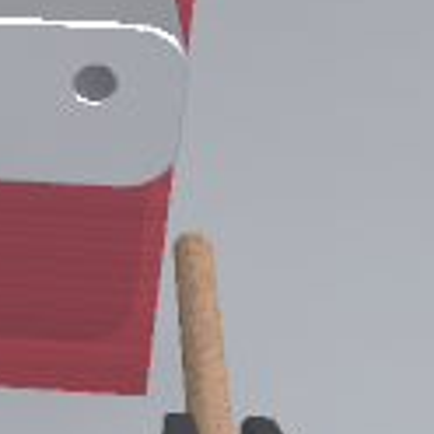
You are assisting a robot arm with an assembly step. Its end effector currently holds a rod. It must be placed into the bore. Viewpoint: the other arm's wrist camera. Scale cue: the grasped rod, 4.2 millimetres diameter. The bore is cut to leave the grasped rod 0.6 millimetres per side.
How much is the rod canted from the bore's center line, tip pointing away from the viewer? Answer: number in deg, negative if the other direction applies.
0
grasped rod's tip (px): (192, 247)
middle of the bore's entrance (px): (95, 84)
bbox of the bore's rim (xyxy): [73, 65, 116, 102]
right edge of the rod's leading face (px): (212, 246)
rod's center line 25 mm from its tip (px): (206, 395)
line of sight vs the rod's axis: 36 degrees
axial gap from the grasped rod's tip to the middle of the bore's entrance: 38.5 mm
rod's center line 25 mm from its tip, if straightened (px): (219, 393)
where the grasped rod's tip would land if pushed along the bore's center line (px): (161, 75)
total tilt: 3 degrees
